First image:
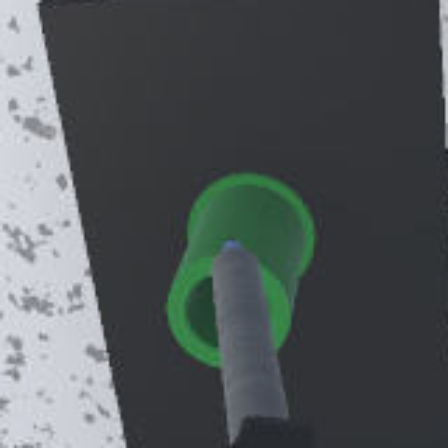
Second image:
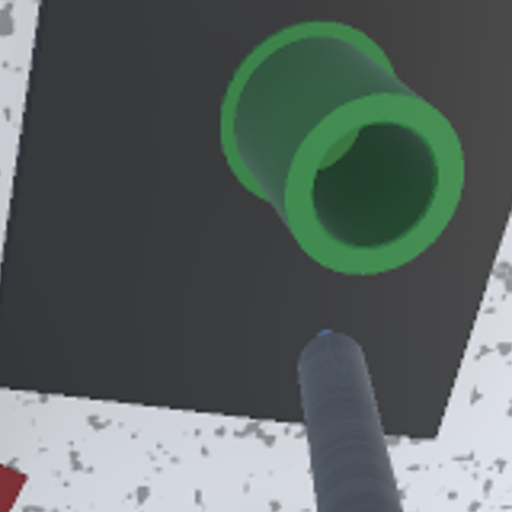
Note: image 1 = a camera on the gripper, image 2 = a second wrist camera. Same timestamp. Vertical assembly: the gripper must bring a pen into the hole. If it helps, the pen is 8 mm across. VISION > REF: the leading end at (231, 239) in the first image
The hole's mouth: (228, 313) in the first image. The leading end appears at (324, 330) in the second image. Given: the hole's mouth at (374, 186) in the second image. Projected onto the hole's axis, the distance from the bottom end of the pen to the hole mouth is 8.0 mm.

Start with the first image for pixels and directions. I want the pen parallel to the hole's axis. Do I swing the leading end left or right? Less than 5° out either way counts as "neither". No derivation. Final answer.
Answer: right
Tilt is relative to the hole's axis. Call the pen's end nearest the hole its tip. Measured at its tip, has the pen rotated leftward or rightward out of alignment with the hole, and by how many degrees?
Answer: Leftward, 9°
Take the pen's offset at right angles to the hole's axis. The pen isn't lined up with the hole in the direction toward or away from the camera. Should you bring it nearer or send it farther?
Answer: Farther
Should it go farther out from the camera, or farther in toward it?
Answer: Farther out from the camera, 17 mm.
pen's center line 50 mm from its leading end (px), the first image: (249, 363)
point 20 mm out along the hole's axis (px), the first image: (215, 358)
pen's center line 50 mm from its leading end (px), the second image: (351, 472)
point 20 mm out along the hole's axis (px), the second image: (414, 230)
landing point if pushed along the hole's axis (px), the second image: (312, 310)
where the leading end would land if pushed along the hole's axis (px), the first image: (236, 223)
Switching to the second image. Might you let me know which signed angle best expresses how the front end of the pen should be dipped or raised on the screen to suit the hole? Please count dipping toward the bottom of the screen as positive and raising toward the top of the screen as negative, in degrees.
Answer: -2°
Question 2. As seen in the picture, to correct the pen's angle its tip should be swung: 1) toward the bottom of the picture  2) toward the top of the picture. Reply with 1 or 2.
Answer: 2
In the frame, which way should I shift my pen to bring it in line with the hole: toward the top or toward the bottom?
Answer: top
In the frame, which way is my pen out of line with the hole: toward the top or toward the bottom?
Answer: bottom
